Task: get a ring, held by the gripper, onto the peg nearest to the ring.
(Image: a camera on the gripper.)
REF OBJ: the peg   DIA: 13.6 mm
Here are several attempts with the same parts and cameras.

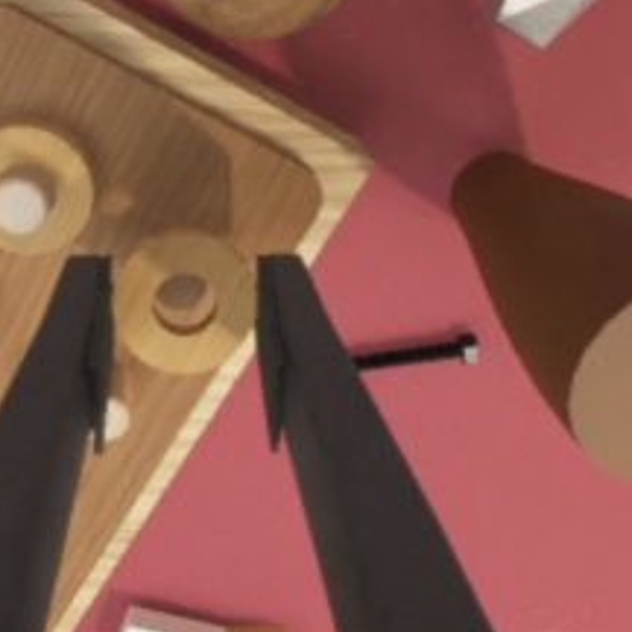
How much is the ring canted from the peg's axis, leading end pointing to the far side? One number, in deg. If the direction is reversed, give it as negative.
11
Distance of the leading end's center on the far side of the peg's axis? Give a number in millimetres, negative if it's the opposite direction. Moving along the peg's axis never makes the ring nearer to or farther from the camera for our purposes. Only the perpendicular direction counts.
-1.4
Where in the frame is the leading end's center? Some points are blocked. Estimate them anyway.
(184, 296)

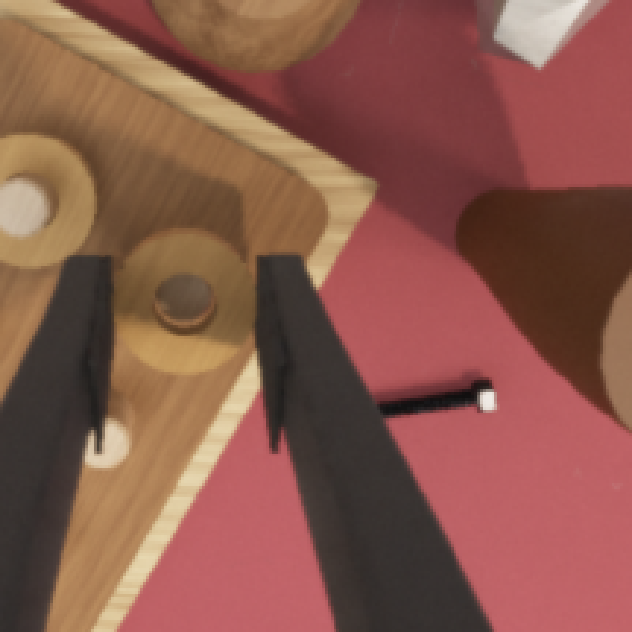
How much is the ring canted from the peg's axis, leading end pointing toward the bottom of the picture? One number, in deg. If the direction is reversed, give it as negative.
0
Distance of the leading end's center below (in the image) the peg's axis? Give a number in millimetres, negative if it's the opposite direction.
0.0
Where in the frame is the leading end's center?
(184, 296)

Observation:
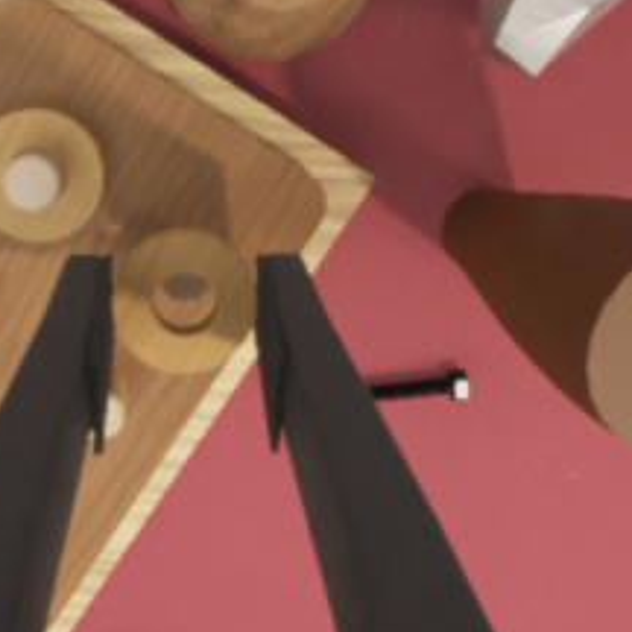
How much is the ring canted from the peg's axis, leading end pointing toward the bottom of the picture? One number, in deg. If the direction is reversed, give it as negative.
2
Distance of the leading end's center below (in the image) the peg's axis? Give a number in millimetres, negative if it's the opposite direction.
2.5
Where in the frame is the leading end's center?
(184, 296)

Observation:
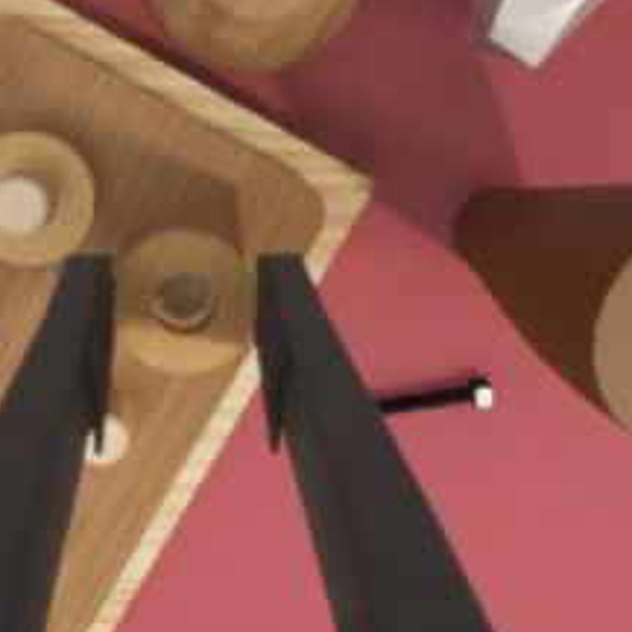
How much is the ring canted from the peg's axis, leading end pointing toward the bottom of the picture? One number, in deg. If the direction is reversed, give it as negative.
0
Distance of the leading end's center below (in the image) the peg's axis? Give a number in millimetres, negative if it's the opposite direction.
0.2
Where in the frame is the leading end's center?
(183, 296)
